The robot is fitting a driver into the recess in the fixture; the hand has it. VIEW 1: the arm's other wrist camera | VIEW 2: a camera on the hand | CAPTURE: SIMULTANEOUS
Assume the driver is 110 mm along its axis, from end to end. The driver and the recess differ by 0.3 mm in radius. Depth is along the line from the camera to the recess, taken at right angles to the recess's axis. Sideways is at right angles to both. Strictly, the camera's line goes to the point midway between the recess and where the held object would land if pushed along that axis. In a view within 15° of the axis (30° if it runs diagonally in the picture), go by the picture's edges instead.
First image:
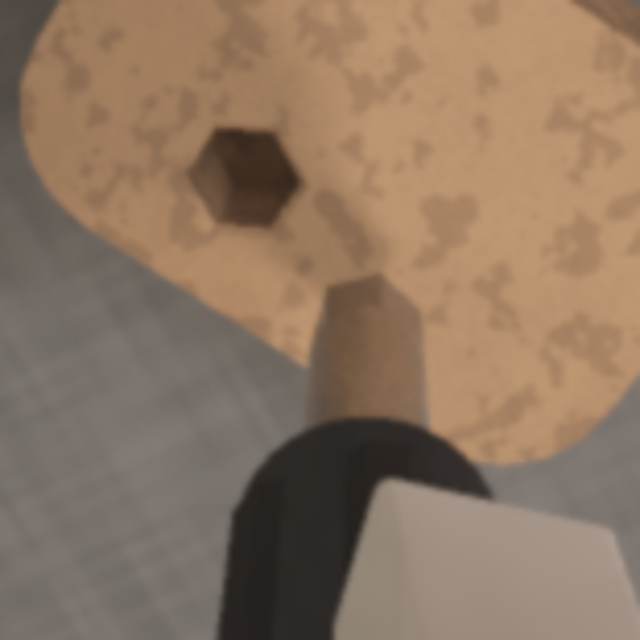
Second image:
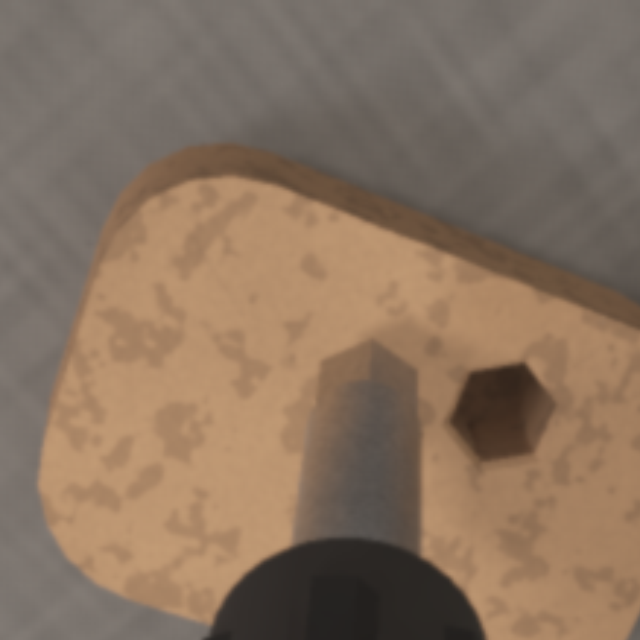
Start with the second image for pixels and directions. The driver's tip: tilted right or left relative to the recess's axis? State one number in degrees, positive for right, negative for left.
7

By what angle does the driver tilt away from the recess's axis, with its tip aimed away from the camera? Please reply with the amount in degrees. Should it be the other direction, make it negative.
0

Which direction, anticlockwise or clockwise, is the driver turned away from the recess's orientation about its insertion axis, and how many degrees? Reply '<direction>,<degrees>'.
anticlockwise,17

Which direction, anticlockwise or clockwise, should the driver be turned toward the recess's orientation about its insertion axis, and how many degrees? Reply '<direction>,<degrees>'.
clockwise,17

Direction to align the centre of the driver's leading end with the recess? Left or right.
right

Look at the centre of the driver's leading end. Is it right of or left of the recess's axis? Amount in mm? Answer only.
11 mm left

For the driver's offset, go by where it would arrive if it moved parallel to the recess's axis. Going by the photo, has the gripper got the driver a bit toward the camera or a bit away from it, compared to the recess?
A bit toward the camera, 11 mm.

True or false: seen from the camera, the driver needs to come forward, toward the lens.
False
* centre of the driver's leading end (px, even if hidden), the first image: (366, 322)
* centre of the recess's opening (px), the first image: (242, 180)
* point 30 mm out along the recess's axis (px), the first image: (177, 295)
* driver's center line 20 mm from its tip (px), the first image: (366, 404)
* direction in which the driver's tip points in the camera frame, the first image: [-0.03, -0.40, 0.92]
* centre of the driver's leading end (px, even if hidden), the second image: (367, 389)
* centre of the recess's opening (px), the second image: (504, 415)
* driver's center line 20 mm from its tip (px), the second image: (360, 489)
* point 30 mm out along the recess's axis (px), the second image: (561, 544)
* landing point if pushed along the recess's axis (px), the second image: (356, 350)
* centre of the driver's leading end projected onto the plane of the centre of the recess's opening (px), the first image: (381, 281)
